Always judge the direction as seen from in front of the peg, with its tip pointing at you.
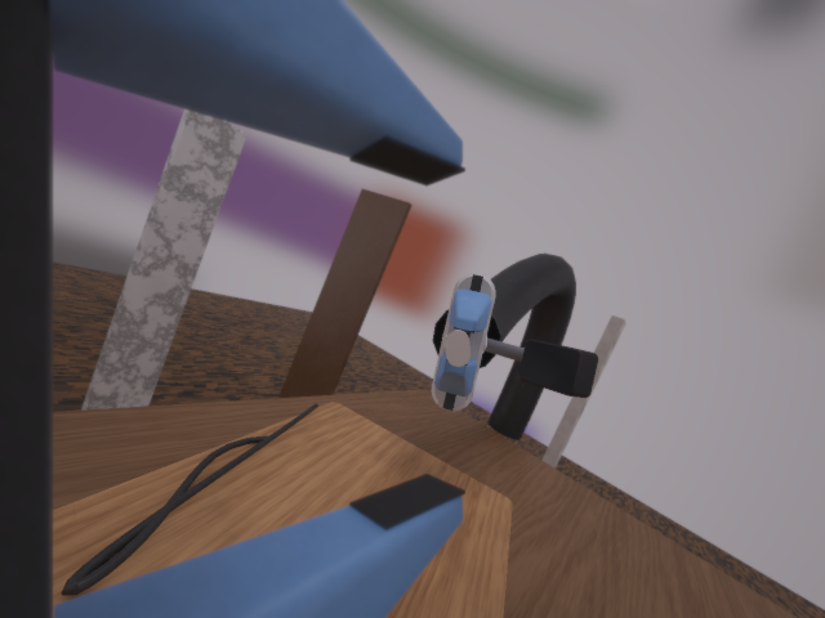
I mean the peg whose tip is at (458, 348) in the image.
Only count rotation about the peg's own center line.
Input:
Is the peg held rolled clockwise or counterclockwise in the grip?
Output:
Counterclockwise
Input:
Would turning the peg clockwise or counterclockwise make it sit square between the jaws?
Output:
Clockwise
